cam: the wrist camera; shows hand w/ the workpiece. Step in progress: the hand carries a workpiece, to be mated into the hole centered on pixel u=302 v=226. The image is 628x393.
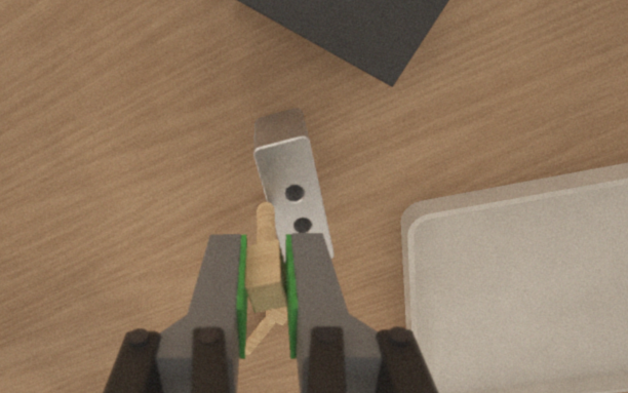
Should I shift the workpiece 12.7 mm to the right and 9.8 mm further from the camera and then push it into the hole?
Yes. It's already straight, so go ahead.
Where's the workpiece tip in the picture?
[265, 209]
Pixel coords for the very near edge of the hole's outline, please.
[302, 218]
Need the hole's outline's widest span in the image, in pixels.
18 px
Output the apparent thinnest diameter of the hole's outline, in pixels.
16 px
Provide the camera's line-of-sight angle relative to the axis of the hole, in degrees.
31 deg
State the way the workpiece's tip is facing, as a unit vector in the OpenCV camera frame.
[0.03, -0.56, 0.83]
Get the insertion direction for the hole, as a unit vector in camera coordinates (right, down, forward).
[0.03, -0.56, 0.83]
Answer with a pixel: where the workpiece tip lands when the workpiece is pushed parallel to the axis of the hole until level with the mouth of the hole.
[265, 205]
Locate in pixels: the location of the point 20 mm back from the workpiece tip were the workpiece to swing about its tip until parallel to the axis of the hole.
[266, 239]
